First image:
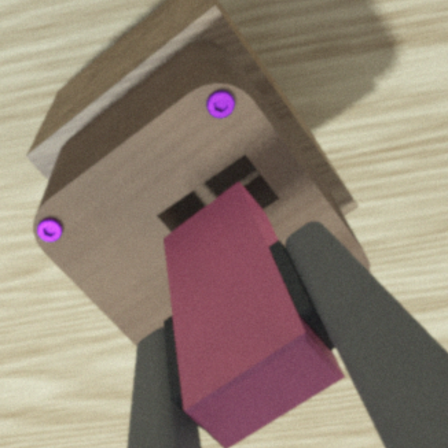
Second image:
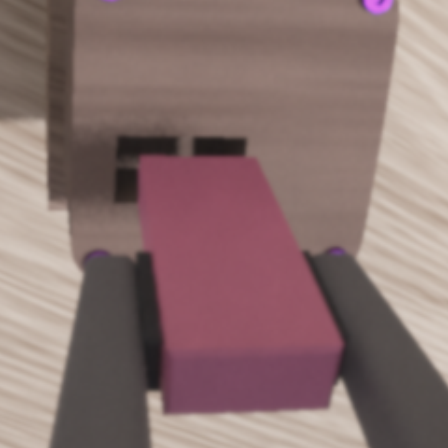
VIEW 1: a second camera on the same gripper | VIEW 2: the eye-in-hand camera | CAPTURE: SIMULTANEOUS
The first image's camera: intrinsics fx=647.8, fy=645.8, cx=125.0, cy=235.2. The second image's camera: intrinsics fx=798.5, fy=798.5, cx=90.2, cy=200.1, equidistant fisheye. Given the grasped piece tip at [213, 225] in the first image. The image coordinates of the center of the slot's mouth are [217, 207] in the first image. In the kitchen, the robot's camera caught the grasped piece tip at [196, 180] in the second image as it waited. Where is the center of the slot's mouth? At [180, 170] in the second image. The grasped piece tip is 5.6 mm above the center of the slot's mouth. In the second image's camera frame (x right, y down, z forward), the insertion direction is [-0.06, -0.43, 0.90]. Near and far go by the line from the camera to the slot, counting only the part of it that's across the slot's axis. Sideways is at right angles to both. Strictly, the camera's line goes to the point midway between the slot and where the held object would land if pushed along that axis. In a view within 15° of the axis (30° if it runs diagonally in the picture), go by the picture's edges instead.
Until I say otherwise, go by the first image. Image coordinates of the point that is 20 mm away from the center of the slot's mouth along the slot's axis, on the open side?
[225, 252]
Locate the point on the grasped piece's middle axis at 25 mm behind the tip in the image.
[231, 283]
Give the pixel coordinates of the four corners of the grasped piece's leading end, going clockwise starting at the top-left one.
[167, 237], [237, 184], [261, 212], [191, 263]
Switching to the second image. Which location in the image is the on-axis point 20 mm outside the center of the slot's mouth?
[201, 221]
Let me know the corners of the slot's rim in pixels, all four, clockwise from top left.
[116, 135], [247, 137], [240, 203], [113, 203]
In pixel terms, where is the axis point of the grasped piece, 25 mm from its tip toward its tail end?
[216, 251]
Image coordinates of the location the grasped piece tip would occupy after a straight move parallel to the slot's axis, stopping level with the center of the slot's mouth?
[190, 167]
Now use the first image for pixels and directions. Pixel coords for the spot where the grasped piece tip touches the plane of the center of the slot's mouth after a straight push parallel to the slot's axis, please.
[211, 213]
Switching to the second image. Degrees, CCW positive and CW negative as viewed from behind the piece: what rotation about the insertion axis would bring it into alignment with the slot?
-2°
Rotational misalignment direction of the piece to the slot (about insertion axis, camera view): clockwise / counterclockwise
counterclockwise
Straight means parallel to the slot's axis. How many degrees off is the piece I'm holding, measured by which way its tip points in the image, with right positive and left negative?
3°
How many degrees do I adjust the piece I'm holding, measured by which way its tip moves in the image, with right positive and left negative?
-3°
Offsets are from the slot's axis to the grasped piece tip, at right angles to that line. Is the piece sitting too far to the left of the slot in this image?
No
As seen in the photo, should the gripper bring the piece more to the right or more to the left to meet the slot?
It should bring it more to the left.
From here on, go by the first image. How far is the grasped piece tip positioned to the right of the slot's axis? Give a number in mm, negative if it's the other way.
-1.4
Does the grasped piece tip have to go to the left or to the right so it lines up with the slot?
right
